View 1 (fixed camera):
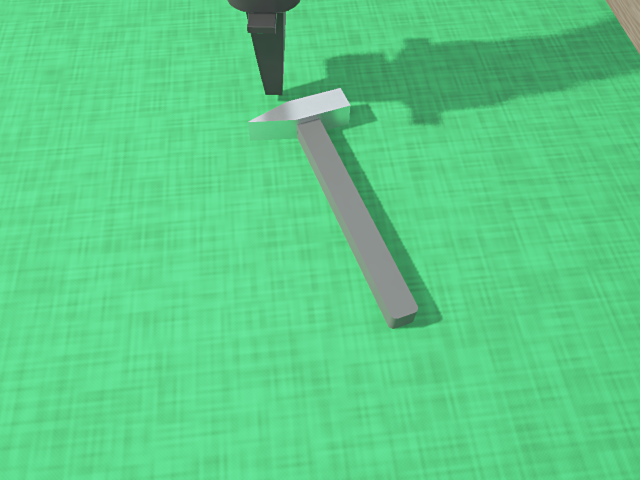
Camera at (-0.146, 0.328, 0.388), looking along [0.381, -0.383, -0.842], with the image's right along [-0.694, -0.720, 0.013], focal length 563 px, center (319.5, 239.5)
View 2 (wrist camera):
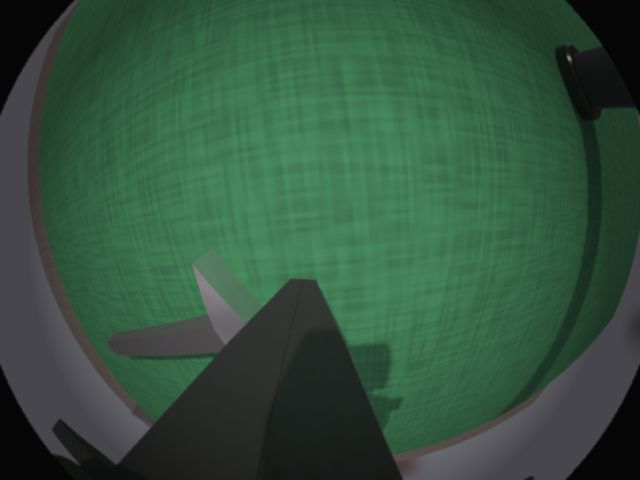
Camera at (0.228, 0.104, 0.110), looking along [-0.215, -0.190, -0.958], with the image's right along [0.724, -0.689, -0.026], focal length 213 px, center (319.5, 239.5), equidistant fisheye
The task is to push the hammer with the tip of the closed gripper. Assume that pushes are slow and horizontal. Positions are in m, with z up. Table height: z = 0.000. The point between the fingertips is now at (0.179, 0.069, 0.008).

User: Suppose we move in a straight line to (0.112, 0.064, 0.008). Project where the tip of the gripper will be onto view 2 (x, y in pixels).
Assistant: (242, 346)

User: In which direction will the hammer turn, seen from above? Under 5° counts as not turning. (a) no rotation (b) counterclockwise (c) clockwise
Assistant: c

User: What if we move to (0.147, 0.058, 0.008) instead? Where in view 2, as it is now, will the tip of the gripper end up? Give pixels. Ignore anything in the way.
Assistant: (281, 329)

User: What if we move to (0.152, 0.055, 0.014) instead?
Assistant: (288, 335)

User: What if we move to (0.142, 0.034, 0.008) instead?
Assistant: (302, 353)
